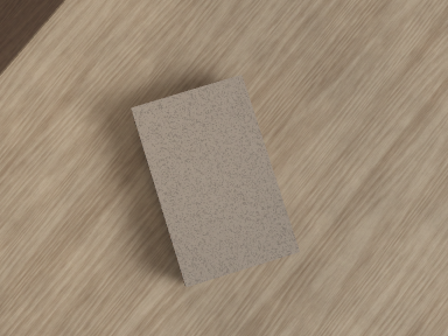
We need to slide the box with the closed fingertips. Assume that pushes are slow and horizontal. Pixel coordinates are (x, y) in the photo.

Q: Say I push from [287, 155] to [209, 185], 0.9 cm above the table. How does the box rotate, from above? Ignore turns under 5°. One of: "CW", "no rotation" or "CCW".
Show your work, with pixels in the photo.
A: In the photo, it goes mostly left.
The center of mass is at [212, 181].
The push's line passes through the center of mass.
Pushing left, through the center of mass, slides it with almost no turn.
Answer: no rotation
